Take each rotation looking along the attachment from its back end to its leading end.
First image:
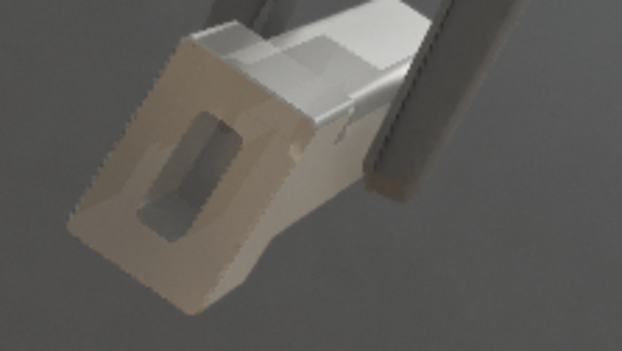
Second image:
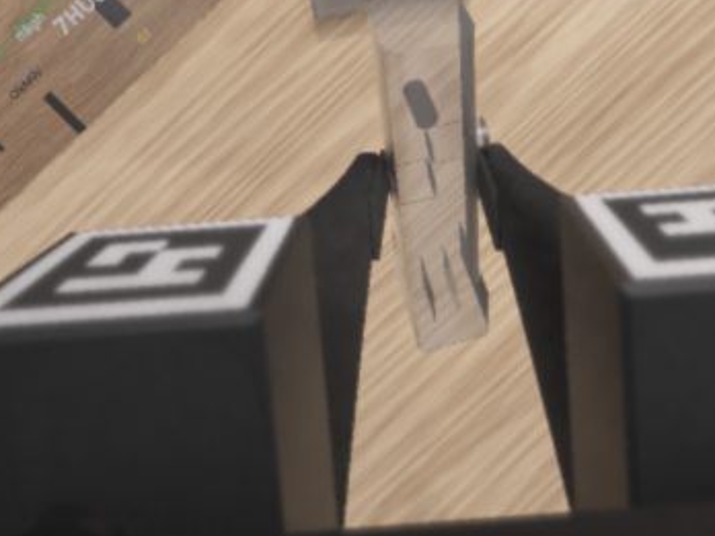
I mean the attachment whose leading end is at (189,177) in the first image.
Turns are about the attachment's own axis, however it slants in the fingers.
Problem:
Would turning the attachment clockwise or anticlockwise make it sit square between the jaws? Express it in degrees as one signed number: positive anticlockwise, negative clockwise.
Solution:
-13
